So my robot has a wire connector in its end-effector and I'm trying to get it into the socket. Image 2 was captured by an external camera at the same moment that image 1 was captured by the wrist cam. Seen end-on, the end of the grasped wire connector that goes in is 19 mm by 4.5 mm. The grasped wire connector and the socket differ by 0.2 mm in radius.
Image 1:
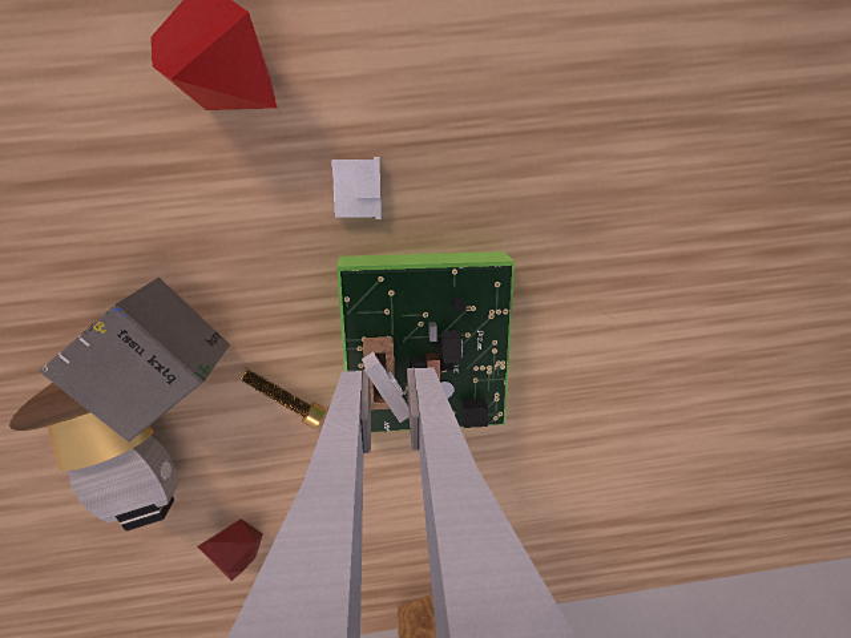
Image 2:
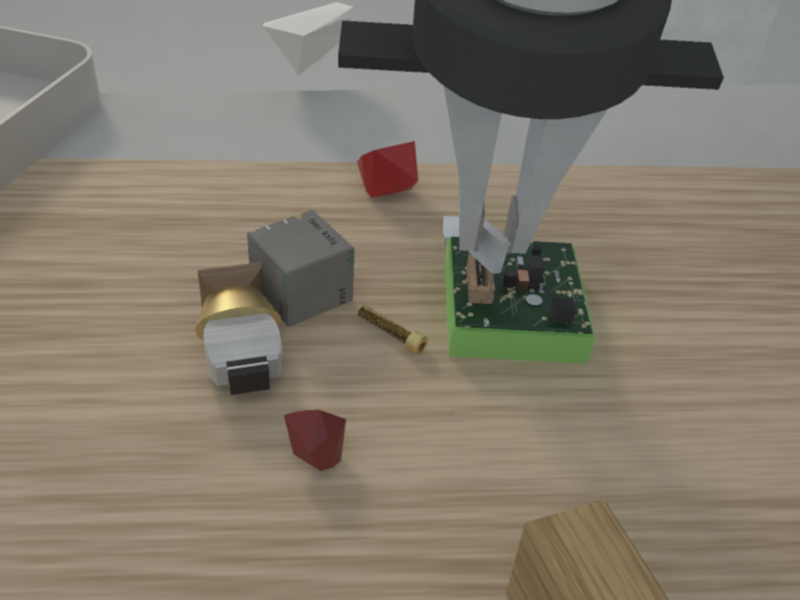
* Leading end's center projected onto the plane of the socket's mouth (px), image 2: [483, 269]
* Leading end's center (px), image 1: [382, 377]
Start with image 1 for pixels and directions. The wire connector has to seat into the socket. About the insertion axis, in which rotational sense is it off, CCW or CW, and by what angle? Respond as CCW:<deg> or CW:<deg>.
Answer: CCW:29
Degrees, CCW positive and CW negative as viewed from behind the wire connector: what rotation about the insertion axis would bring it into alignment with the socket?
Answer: -29°
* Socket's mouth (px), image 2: [481, 272]
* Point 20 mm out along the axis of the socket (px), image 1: [380, 408]
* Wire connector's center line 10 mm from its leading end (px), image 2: [489, 243]
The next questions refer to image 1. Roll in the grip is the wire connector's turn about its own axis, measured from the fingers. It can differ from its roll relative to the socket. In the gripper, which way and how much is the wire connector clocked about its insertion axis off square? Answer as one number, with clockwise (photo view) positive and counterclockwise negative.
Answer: -30°
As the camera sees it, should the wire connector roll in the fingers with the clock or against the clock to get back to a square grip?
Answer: with the clock
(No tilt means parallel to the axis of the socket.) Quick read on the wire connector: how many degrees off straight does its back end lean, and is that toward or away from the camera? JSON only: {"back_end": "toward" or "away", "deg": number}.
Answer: {"back_end": "toward", "deg": 9}
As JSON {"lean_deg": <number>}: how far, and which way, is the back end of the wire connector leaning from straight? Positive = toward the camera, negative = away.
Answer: {"lean_deg": 9}
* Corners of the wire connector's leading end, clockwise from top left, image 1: [361, 358], [373, 351], [402, 395], [391, 402]
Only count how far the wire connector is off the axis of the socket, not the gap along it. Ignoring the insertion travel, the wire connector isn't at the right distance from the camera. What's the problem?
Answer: It's too close to the camera.
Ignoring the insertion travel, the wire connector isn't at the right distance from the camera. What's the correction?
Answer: Move it farther from the camera.
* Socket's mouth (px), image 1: [379, 378]
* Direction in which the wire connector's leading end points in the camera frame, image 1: [-0.23, -0.19, 0.96]
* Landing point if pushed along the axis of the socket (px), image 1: [382, 372]
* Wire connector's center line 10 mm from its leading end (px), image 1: [386, 386]
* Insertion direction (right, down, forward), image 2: [-0.06, 0.76, 0.65]
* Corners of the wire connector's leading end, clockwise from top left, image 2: [468, 252], [476, 251], [500, 273], [492, 274]
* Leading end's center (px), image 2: [484, 262]
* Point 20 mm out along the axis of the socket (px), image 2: [487, 235]
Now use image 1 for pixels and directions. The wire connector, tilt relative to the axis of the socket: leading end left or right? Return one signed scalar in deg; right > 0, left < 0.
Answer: -8
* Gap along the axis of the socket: 3.8 mm
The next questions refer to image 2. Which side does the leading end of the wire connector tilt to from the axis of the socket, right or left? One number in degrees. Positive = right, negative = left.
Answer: -6
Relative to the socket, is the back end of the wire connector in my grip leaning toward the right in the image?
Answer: Yes
